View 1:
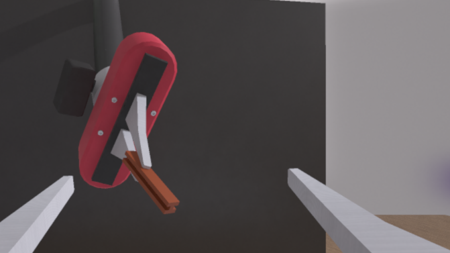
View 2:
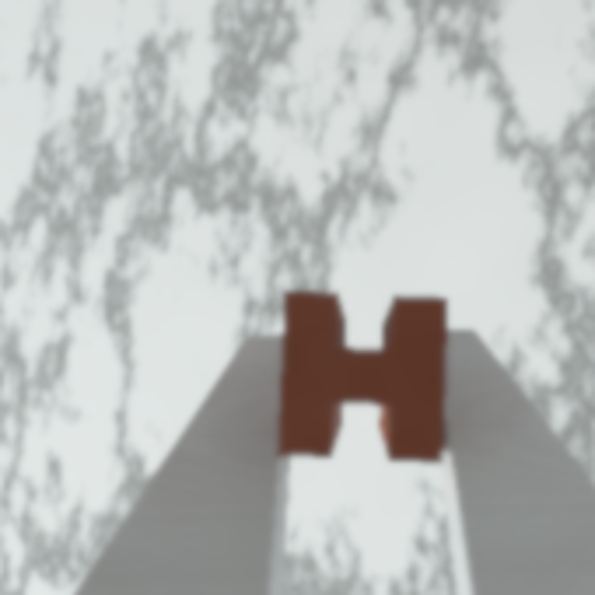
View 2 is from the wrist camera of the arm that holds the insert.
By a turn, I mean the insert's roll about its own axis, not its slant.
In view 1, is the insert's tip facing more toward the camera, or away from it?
toward
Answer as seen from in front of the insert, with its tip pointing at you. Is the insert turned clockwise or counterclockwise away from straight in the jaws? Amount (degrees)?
counterclockwise, 4°
